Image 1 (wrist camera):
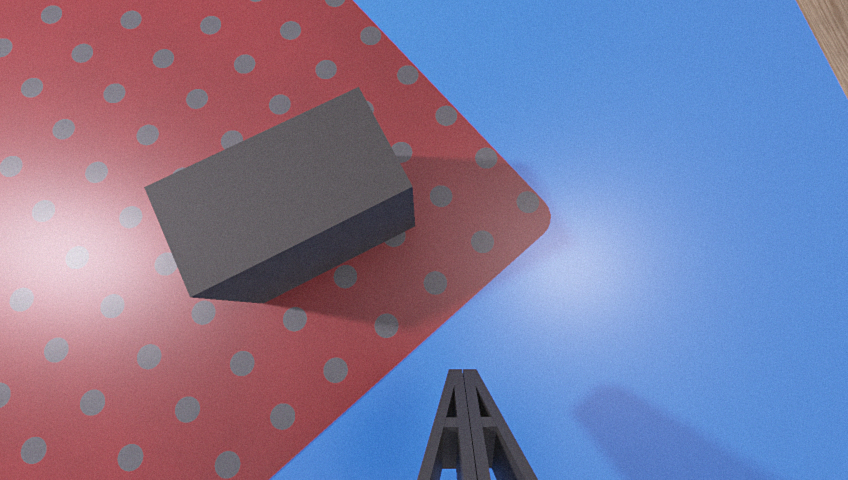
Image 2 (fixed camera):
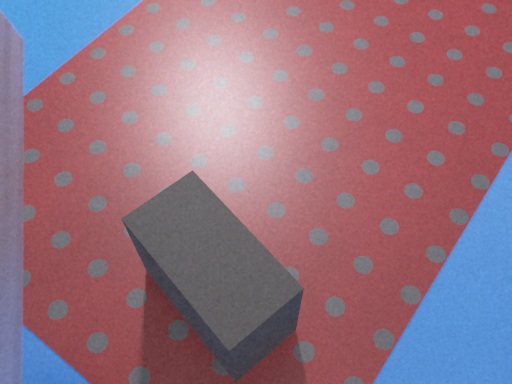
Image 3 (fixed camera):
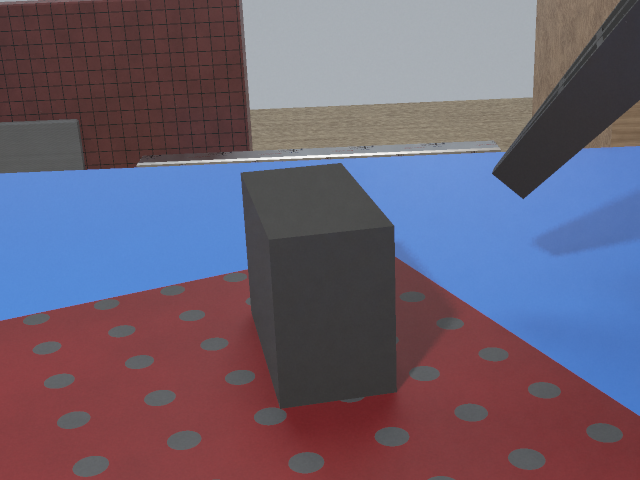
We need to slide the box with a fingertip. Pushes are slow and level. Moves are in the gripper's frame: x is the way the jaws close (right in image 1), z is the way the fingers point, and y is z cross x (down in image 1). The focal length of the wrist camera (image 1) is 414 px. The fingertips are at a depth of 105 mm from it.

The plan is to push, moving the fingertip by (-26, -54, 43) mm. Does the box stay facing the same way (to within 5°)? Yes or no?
No
